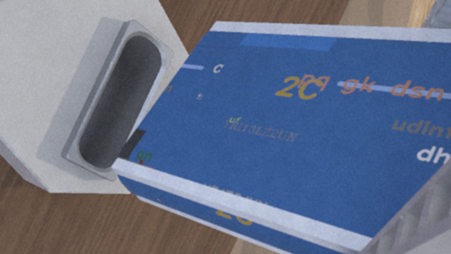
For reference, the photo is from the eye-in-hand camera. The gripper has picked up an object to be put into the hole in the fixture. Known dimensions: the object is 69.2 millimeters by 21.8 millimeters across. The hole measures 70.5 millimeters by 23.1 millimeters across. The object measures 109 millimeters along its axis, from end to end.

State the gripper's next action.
Tilt the object's tail end 7° toward the top of the picture and 15° toward the viewer, pivoting on its tip. Twist it 15° anticlockwise, as seen from its tail end. Shift the object 3 mm toward the top of the picture and 15 mm away from the viewer. Then slide it straight in.
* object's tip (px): (177, 110)
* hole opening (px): (123, 102)
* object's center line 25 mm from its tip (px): (235, 122)
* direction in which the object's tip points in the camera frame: [-0.76, -0.29, 0.59]
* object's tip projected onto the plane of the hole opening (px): (96, 107)
